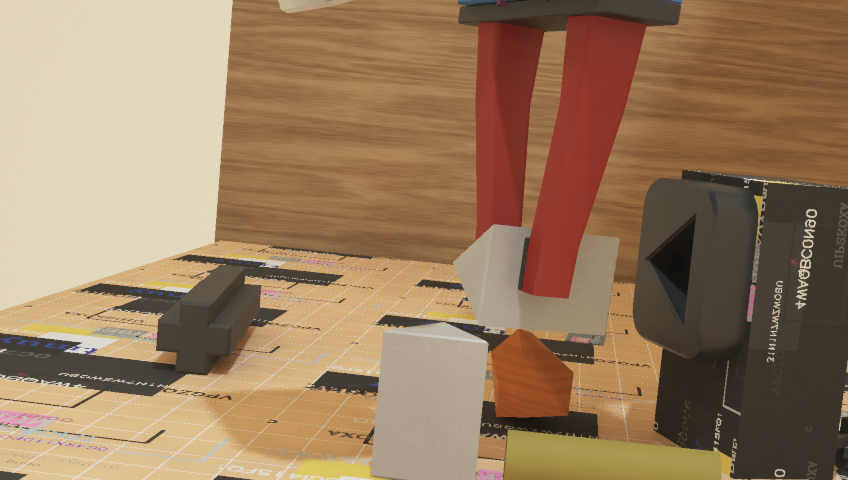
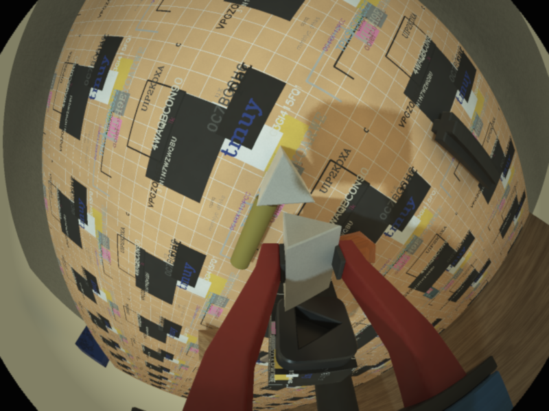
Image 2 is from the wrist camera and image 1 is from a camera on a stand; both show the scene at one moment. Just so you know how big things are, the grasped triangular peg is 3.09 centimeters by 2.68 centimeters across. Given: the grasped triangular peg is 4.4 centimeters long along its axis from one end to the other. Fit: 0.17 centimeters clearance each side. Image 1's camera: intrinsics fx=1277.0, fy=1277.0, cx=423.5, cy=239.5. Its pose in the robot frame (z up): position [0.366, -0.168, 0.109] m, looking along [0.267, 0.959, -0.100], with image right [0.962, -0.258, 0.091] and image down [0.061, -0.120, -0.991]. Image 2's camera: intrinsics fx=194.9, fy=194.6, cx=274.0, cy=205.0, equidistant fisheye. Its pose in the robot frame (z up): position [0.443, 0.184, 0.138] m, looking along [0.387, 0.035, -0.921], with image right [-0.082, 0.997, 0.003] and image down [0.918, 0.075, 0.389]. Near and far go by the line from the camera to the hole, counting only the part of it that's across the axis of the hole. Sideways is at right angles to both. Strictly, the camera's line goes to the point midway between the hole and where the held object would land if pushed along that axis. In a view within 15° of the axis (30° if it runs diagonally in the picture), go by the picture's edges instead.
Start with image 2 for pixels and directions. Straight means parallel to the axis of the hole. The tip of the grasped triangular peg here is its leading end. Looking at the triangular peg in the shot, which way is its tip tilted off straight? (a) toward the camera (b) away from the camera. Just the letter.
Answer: b

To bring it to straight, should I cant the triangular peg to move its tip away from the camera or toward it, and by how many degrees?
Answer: Tip toward the camera, 5°

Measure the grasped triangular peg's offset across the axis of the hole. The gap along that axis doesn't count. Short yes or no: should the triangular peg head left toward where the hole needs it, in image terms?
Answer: No

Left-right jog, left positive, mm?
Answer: -14.8 mm

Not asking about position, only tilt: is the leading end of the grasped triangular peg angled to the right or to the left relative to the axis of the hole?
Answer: Right
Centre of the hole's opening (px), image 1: (673, 268)
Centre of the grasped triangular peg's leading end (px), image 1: (599, 282)
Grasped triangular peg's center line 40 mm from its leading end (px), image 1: (485, 271)
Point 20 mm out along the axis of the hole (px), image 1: (618, 265)
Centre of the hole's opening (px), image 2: (312, 324)
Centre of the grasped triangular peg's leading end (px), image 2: (299, 290)
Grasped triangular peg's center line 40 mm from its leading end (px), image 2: (303, 234)
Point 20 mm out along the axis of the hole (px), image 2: (318, 307)
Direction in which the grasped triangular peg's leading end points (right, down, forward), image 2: [0.02, 0.90, 0.43]
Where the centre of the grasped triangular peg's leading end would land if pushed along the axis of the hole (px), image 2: (291, 319)
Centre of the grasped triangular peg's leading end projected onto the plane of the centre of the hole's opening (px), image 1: (691, 287)

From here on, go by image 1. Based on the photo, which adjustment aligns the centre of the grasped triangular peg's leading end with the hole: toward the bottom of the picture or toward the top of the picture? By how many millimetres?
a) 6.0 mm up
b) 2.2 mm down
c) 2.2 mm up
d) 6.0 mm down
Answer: a

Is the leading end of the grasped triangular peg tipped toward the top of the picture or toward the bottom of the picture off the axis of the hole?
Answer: Down
